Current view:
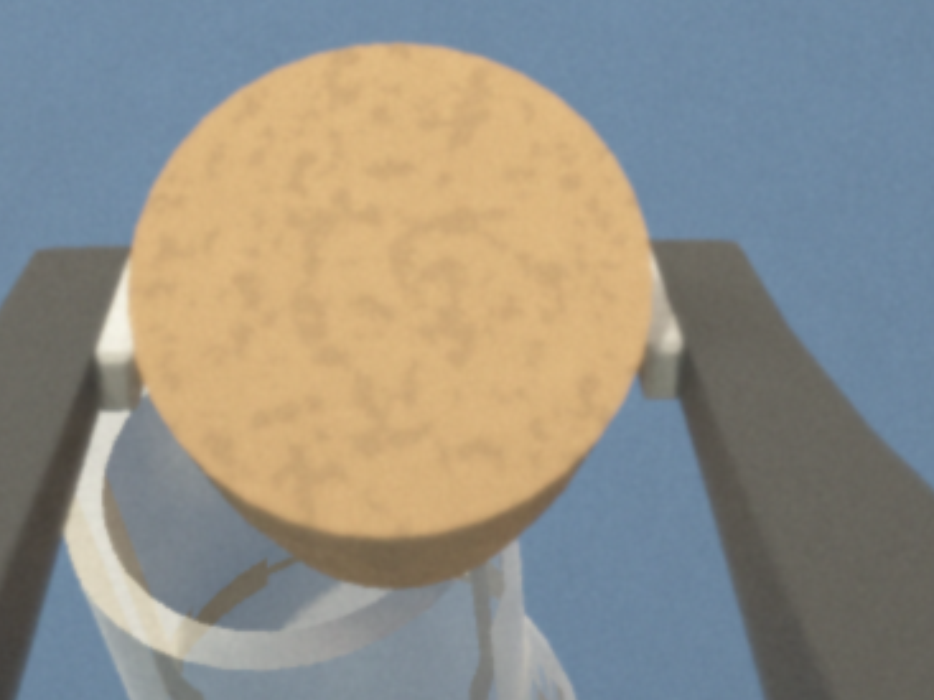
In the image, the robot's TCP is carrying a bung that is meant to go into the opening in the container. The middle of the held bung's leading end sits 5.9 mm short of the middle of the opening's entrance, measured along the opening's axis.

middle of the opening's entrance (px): (289, 461)
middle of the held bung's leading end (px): (399, 418)
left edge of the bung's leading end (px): (233, 456)
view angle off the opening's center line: 37°
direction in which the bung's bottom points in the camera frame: [-0.08, 0.46, 0.88]
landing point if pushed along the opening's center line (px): (406, 461)

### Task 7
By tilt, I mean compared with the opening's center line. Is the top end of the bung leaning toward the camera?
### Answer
Yes

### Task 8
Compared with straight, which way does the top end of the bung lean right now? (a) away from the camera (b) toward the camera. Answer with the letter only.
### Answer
b

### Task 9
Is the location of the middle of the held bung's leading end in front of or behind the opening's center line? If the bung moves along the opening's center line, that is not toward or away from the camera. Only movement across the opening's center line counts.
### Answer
in front

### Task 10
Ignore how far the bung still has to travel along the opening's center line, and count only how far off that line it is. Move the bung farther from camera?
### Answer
Yes
